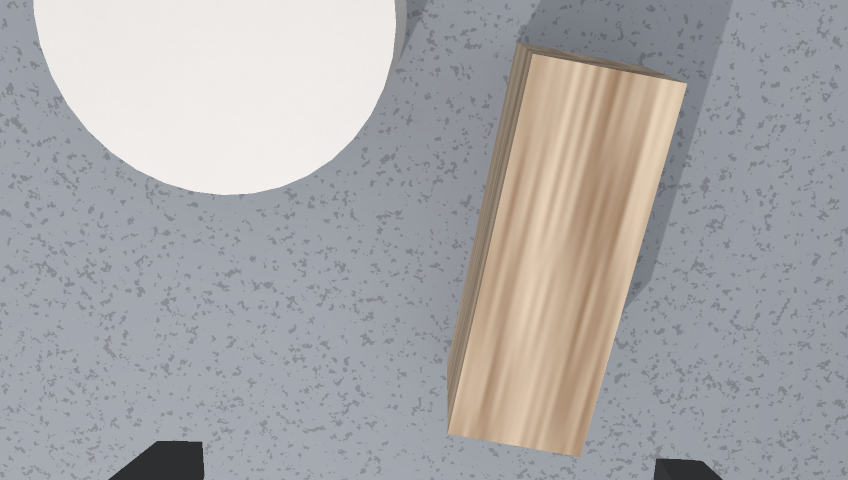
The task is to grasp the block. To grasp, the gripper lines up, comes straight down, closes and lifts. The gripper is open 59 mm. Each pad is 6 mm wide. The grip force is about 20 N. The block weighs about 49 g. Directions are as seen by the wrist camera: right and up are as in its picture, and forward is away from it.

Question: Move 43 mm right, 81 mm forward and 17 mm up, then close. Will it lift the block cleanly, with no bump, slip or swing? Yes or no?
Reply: No

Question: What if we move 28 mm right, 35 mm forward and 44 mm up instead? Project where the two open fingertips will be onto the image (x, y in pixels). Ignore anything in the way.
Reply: (420, 153) and (758, 164)
